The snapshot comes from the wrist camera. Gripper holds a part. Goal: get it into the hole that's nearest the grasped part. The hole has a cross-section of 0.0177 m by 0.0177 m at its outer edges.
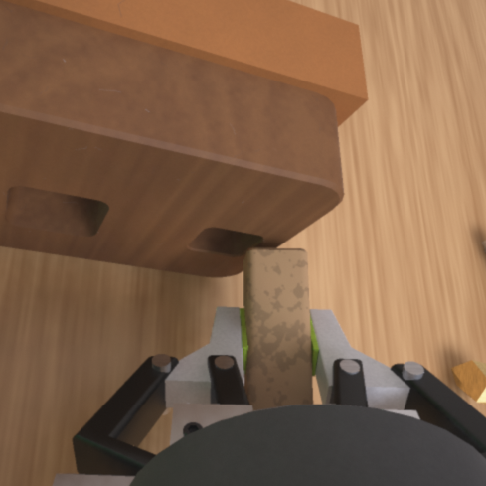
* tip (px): (274, 254)
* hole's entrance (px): (224, 243)
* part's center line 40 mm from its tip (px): (277, 400)
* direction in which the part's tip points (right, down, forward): [0.02, -0.96, 0.26]
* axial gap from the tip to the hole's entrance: 3.5 mm
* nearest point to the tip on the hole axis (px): (224, 254)
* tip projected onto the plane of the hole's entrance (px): (273, 243)
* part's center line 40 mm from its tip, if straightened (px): (279, 399)
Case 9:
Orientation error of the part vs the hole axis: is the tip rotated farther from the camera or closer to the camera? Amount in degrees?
closer, 7.3°
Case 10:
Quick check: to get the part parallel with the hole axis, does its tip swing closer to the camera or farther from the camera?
farther
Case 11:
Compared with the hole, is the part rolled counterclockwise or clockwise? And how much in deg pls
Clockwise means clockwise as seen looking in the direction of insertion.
counterclockwise, 21.9°
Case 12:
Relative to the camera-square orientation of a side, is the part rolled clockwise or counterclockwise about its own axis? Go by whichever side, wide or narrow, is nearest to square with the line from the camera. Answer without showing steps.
clockwise
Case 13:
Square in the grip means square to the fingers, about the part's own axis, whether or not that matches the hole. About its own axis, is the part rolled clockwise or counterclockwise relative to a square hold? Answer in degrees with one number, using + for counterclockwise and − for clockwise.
-0.1
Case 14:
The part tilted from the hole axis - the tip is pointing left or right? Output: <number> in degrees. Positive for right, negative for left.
0.4
